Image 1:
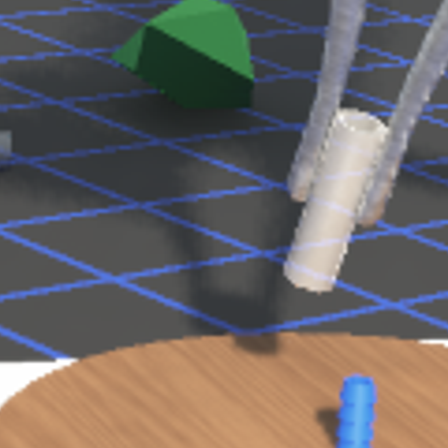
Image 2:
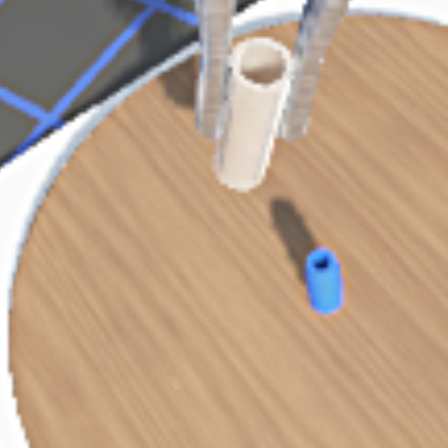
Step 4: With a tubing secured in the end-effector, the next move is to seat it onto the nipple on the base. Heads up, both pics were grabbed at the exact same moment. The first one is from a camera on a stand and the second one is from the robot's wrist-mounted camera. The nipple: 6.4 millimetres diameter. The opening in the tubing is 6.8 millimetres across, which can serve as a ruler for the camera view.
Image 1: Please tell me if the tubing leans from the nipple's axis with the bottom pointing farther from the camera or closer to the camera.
farther
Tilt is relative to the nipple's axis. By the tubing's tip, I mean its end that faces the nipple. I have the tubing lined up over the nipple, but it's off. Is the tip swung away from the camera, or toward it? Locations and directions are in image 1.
Away from the camera.
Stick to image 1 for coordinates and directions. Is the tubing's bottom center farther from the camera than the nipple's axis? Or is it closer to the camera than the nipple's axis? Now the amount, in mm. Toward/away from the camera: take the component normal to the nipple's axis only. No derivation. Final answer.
14 mm farther
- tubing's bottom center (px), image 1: (308, 279)
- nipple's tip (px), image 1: (359, 380)
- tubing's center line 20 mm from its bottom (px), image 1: (341, 180)
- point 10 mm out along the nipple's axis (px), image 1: (363, 325)
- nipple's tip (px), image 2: (321, 262)
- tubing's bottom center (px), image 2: (239, 166)
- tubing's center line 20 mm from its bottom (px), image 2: (253, 105)
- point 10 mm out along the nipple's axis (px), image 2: (317, 232)
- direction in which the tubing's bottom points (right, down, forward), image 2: [0.00, 0.36, 0.93]
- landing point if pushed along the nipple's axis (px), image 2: (250, 207)
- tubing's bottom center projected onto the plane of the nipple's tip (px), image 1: (302, 350)
